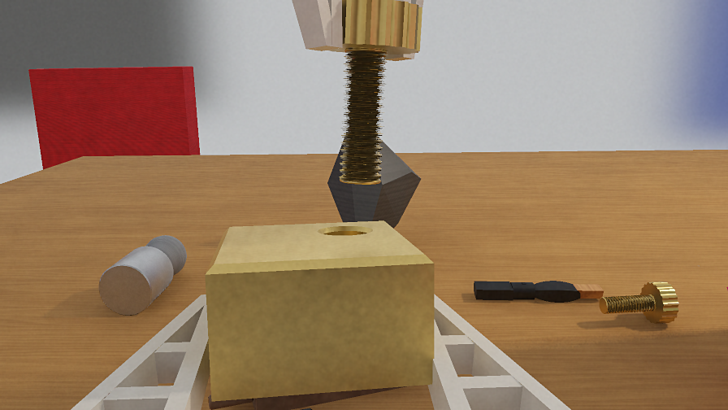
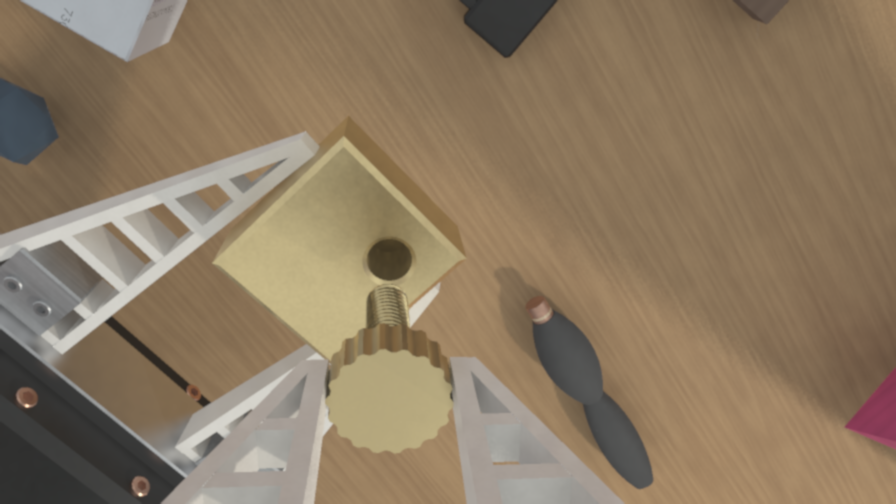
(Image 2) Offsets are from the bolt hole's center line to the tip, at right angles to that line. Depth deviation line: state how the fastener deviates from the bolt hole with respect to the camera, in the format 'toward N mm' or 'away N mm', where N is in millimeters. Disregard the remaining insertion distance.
away 4.1 mm
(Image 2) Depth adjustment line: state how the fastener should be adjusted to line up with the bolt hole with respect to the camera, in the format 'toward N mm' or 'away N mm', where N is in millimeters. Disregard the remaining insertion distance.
toward 4.1 mm
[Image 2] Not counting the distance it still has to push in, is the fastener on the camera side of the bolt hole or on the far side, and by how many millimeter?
On the far side, 4.1 mm.
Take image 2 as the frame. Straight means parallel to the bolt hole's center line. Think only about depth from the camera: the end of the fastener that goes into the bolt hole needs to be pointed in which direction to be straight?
Away from the camera
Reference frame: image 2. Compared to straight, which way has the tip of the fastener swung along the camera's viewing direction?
Toward the camera
